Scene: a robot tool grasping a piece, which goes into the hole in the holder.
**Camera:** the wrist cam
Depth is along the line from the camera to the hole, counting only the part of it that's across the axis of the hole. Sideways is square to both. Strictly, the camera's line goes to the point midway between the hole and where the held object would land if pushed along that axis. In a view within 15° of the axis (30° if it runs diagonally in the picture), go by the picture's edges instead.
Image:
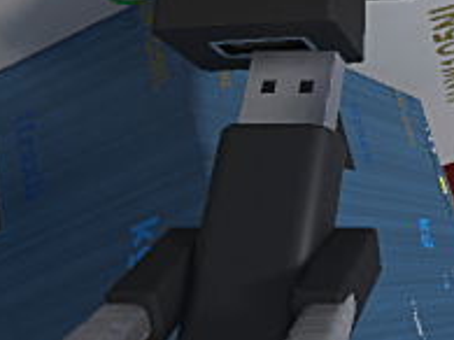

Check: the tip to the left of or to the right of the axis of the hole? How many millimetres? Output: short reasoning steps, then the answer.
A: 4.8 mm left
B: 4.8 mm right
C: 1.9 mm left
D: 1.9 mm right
Tip at (300,56), hole at (264,47)
Gap along the axis ≈ 1.8 mm
Pushed straight in, it lands at (300,44)
Its miss has a component of 35.8 px right
Scale that way ≈ 7.45 px/mm
Offset = 35.8 / 7.45 = 4.8 mm
Answer: B

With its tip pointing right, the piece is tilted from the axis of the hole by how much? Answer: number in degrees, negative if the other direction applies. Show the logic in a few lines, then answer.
Tip at (300,56)
30 mm back along its center line: (262,266)
If it were straight, that would be at (286,268)
The difference has a component of 24.5 px left
At about 8.31 px/mm, that's 24.5 / 8.31 = 2.9 mm
Its rear end leans asin(2.9 / 30) = 6° that way, so its tip points right
Answer: 6

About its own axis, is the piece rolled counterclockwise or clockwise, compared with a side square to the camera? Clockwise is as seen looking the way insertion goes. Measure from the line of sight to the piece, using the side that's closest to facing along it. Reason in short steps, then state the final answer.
Across its tip, its midline runs from (258,56) to (341,56)
Square to the camera, that would run from (255,49) to (343,62)
So it's rolled about 24° counterclockwise
Answer: Counterclockwise

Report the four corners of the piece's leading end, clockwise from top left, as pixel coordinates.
(252,49), (336,49), (346,62), (265,62)

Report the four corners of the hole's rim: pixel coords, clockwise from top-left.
(214,43), (302,38), (312,50), (228,55)

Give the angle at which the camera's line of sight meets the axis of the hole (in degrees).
69

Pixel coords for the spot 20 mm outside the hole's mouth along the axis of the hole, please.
(253,183)

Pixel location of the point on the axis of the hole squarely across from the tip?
(263,58)
